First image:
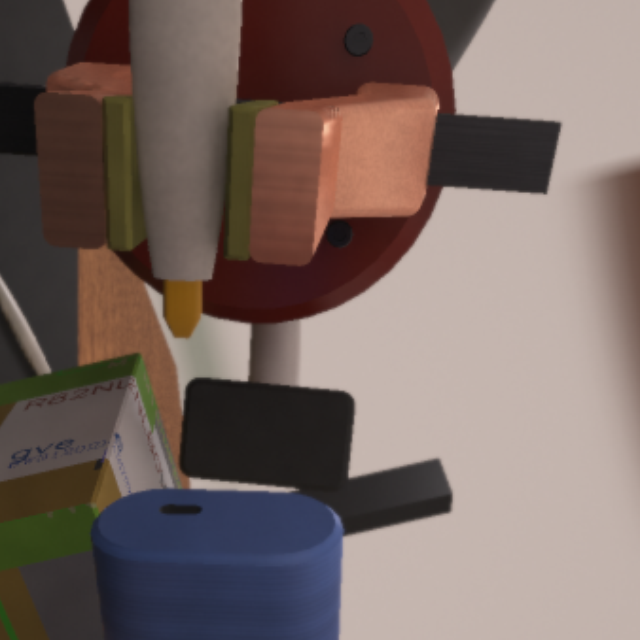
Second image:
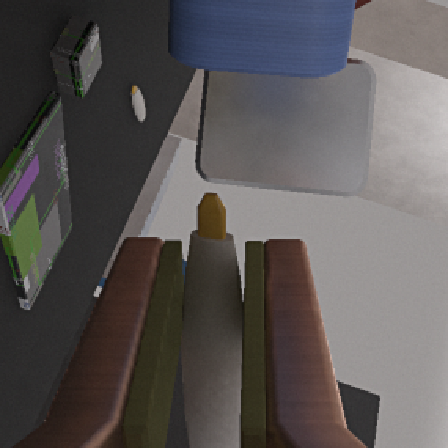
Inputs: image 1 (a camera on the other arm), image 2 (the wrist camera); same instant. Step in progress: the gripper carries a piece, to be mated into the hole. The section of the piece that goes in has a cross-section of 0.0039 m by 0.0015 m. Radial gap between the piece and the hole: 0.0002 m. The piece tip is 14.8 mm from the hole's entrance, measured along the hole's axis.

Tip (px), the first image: x=181, y=337
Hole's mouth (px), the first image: x=180, y=509
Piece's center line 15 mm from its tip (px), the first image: x=183, y=188
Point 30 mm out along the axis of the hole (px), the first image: x=159, y=200
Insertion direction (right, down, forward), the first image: [0.01, 0.91, 0.42]
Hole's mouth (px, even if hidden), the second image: x=228, y=60
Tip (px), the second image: x=211, y=194
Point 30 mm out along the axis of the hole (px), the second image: x=216, y=244
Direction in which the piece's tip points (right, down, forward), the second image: [0.01, -0.93, -0.36]
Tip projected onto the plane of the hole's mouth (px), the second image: x=218, y=88
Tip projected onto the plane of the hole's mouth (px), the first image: x=189, y=463
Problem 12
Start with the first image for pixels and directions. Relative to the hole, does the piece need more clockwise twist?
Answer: Yes.
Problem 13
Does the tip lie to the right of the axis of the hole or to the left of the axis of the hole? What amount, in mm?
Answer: 1.3 mm right
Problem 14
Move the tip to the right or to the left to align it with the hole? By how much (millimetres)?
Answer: 1.3 mm left
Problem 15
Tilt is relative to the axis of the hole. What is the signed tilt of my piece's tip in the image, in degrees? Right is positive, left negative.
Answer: -3.9°
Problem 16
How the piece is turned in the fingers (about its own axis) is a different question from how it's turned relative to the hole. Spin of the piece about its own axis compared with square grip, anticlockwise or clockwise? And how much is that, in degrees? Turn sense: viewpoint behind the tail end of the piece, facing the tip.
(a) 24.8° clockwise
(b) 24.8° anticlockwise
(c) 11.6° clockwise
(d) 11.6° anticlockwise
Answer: d
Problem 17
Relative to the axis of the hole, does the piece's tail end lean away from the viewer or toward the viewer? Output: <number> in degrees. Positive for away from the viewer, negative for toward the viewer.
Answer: -1.0
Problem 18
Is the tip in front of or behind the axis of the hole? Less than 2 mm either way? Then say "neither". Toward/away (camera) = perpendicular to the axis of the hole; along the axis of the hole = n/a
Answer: Behind
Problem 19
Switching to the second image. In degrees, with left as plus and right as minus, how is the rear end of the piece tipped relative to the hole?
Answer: -4.0°
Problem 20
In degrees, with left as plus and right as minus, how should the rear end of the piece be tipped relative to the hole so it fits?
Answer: +4.0°
